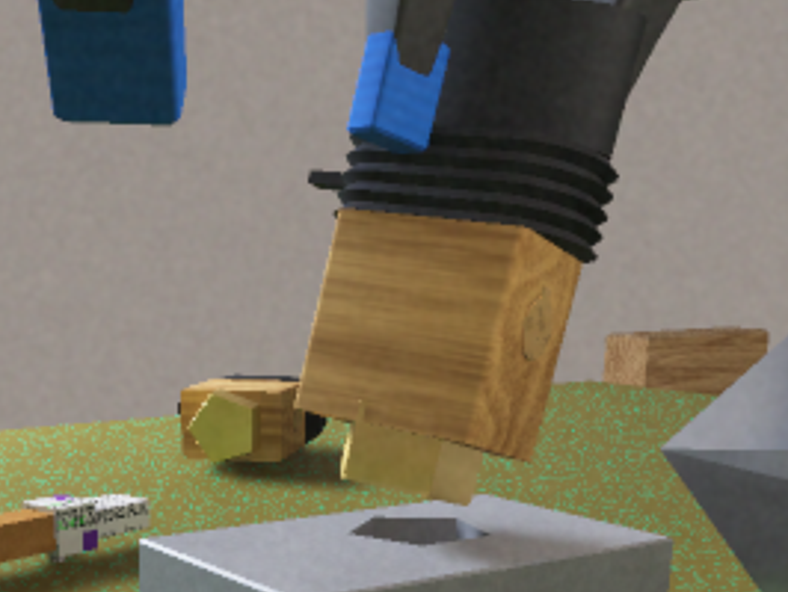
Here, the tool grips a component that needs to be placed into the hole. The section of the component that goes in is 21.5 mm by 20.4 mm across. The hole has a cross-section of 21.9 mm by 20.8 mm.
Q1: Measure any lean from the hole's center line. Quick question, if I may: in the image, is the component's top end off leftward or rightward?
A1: It is off 12° rightward.
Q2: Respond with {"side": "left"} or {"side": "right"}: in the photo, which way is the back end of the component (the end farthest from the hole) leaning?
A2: {"side": "right"}
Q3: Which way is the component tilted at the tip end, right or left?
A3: Left
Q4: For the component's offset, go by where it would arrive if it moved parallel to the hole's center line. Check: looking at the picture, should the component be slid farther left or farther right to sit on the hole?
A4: Farther right
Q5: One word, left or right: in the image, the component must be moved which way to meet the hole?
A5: right
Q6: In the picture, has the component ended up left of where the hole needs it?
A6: Yes
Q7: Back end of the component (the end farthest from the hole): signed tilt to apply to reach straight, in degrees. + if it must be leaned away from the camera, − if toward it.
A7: -10°
